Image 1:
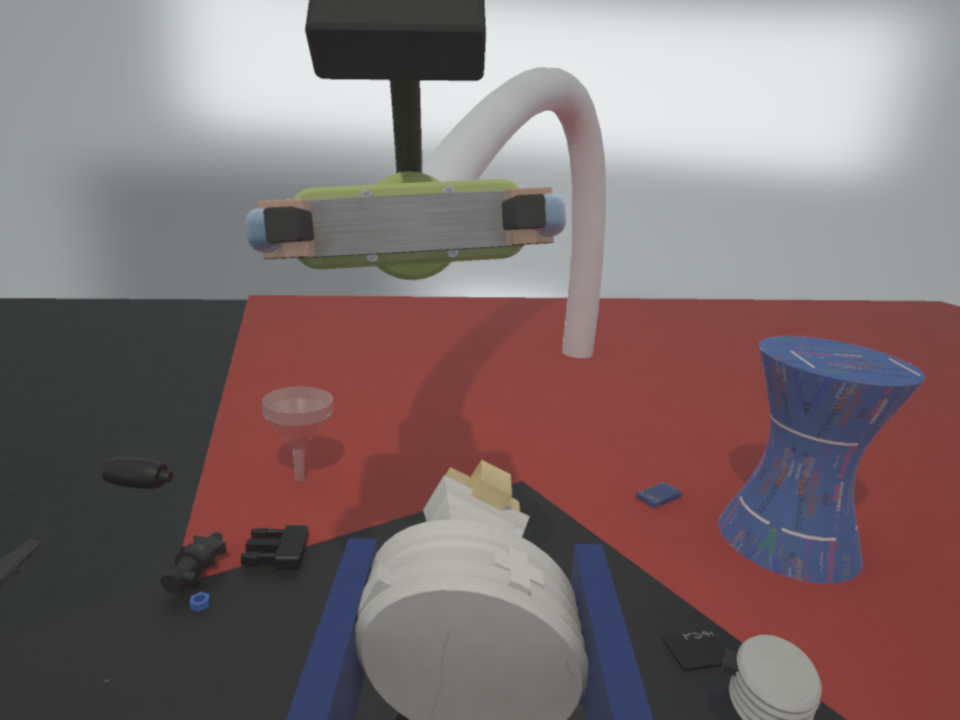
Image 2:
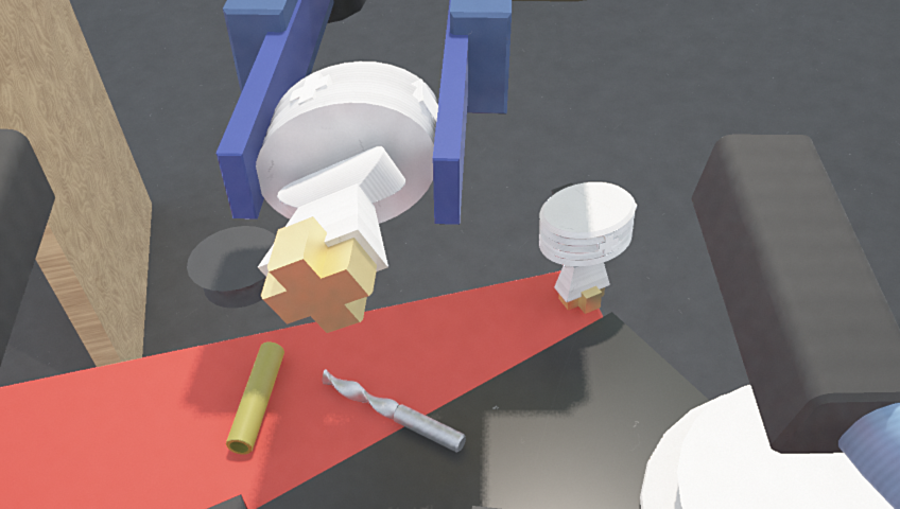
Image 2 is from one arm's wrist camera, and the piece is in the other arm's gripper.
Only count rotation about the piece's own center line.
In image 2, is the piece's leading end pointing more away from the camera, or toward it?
toward
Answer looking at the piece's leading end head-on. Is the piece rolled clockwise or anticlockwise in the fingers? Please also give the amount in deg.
anticlockwise, 28°
